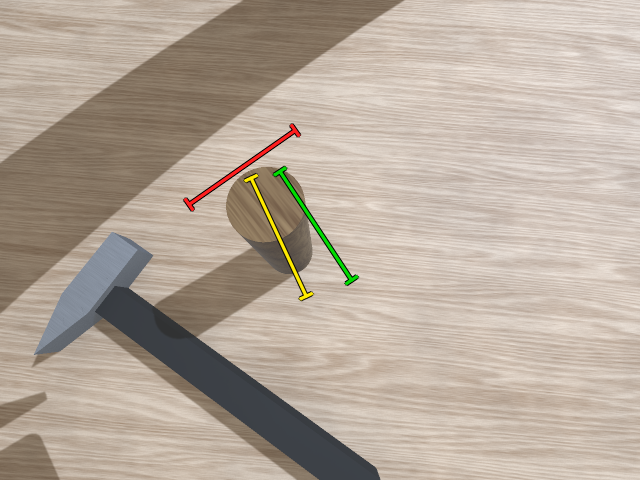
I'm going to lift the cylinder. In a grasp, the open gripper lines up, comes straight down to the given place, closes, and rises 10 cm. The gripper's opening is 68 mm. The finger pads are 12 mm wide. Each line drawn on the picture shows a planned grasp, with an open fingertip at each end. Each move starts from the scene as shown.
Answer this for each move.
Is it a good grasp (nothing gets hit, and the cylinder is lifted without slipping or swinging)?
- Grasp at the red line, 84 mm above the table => No
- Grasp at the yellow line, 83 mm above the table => Yes
